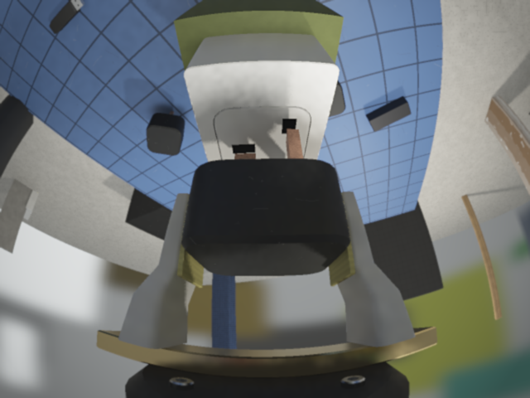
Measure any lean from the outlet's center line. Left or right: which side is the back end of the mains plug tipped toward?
Left

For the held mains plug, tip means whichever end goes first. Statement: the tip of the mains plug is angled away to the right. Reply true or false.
true

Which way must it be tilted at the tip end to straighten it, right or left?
left

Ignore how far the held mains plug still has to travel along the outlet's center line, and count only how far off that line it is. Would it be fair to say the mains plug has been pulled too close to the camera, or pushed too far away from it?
pushed

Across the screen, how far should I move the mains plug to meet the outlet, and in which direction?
0.7 mm to the left

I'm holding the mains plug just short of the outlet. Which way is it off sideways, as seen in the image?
Right.

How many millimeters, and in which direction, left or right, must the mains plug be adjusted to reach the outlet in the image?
0.7 mm, left
